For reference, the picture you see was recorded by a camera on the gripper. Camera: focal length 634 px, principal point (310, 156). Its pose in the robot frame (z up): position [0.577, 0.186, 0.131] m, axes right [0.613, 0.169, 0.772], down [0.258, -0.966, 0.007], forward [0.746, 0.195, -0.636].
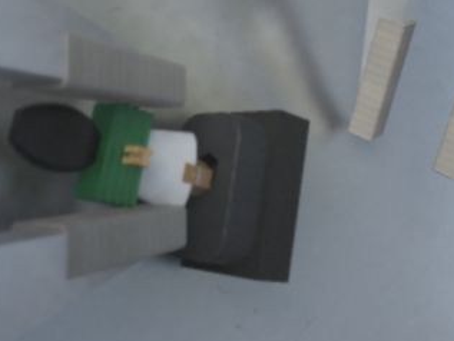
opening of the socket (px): (205, 169)
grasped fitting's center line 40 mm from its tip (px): (50, 135)
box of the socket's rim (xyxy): [193, 153, 217, 187]
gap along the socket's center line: 1.2 mm
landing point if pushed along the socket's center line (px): (204, 180)
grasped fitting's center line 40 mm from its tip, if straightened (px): (39, 143)

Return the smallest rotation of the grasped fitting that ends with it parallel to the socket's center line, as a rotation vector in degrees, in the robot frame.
[0, -5, 2]

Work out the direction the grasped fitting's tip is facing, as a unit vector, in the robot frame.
[1.00, 0.03, -0.08]

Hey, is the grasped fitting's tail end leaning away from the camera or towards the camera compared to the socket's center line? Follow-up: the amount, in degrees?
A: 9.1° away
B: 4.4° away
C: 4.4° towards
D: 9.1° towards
C

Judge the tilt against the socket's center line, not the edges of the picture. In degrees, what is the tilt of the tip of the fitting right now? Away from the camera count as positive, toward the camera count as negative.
+4.4°

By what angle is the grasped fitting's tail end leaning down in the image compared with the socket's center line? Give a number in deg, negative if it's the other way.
-2.5
